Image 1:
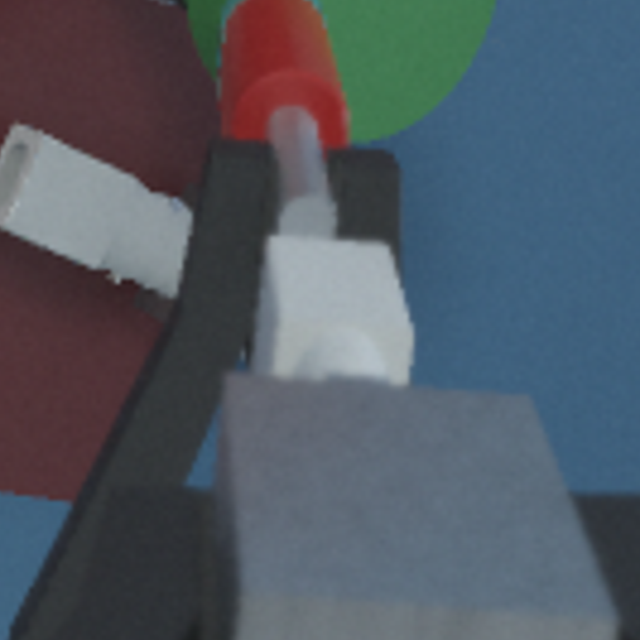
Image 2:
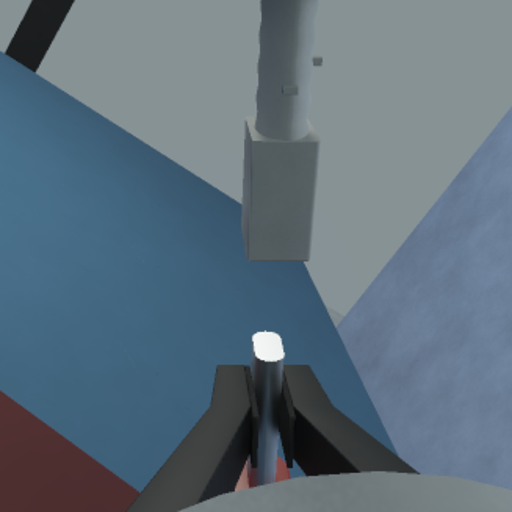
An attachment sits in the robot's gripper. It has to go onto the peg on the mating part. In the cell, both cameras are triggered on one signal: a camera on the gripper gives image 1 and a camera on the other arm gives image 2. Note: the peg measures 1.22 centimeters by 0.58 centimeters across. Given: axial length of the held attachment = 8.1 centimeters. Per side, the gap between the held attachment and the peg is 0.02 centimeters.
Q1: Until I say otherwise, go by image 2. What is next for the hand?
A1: It's lined up and straight, so push it straight on.
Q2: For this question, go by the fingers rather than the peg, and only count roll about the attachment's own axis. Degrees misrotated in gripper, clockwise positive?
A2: +4.1°
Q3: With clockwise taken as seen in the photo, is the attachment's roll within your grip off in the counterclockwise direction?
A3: No
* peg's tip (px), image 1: (304, 252)
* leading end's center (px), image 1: (317, 328)
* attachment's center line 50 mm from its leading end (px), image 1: (362, 568)
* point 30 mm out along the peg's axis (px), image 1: (322, 359)
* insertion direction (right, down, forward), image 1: [0.02, -0.39, 0.92]
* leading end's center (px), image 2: (273, 243)
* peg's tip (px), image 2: (268, 345)
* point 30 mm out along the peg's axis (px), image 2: (276, 206)
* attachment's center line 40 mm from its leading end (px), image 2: (288, 19)
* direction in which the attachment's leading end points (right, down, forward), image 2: [-0.01, 0.88, 0.47]
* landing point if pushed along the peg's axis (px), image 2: (268, 345)
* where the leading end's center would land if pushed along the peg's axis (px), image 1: (304, 250)
